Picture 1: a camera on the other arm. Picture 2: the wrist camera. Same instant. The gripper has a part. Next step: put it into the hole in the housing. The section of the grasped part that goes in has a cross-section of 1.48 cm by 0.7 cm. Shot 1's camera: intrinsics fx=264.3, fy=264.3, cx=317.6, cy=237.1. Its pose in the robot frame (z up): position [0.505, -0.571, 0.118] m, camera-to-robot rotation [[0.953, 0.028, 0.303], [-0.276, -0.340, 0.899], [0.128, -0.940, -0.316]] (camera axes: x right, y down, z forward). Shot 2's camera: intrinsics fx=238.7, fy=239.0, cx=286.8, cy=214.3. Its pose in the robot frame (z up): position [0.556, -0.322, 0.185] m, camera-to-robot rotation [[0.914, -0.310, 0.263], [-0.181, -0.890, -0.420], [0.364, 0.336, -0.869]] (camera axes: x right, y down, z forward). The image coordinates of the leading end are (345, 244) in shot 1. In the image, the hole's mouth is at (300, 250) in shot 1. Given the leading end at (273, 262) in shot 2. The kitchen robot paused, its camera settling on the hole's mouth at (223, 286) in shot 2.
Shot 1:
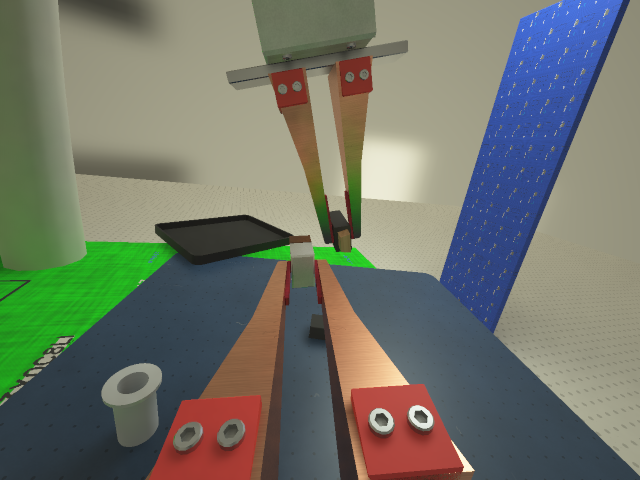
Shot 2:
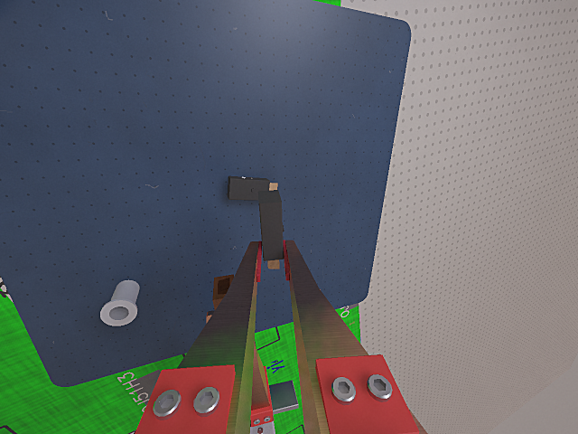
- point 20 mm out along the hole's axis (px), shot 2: (219, 260)
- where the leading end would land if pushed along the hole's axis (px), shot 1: (349, 250)
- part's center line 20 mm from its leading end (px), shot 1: (340, 233)
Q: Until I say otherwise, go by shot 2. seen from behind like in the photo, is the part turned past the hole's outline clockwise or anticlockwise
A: clockwise
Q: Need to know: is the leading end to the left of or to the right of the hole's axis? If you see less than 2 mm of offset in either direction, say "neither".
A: right
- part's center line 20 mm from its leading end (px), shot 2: (271, 236)
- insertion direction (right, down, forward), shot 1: [0.12, 0.39, -0.91]
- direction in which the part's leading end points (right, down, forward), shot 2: [0.02, 0.90, 0.43]
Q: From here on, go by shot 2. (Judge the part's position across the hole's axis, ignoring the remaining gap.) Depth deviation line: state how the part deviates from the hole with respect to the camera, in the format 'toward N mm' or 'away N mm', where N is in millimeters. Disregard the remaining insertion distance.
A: away 2.8 mm
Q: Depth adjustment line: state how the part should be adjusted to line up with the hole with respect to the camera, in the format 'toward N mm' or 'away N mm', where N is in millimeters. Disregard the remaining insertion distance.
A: toward 2.8 mm
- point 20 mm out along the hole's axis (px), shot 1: (298, 238)
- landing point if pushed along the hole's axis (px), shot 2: (273, 275)
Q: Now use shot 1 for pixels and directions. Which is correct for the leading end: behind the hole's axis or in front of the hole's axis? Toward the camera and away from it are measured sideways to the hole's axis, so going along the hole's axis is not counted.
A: behind
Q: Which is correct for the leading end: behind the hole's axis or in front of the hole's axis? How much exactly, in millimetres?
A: 11.7 mm behind
